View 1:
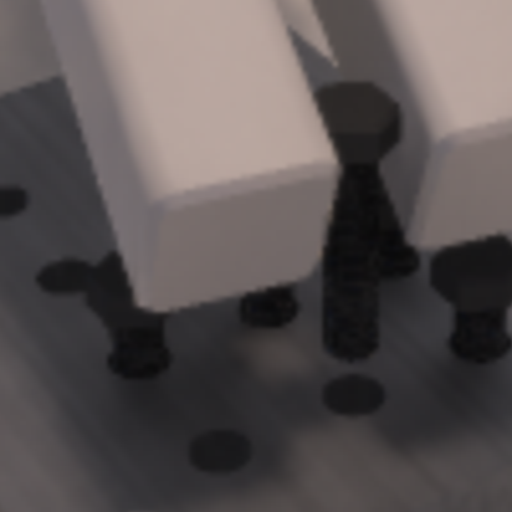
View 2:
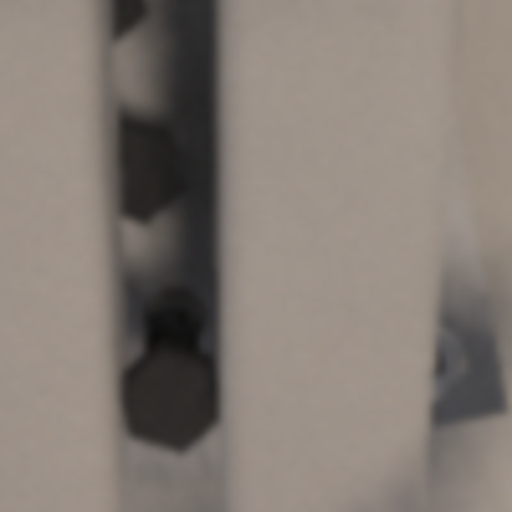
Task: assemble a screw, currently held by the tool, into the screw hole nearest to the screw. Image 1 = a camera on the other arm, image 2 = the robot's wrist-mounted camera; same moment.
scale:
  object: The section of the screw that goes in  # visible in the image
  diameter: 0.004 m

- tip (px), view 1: (351, 346)
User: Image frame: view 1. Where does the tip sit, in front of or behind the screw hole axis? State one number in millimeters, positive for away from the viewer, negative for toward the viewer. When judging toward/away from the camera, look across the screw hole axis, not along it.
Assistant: -0.1
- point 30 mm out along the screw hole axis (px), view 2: (162, 429)
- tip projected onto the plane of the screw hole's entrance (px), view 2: (173, 318)
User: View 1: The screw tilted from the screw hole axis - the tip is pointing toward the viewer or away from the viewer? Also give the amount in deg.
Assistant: toward, 1 degree
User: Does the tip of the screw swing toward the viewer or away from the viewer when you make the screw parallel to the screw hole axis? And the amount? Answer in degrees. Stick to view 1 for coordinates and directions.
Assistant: away, 1 degree
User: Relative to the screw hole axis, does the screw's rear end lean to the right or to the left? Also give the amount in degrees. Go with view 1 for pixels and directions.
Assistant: right, 1 degree
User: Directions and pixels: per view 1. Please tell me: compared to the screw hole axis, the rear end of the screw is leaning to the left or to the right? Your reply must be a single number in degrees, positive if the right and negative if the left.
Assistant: 1
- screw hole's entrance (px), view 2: (175, 317)
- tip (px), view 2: (172, 332)
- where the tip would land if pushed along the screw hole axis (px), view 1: (352, 396)
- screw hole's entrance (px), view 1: (353, 395)
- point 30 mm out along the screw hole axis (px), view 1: (344, 34)
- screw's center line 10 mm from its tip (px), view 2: (171, 365)
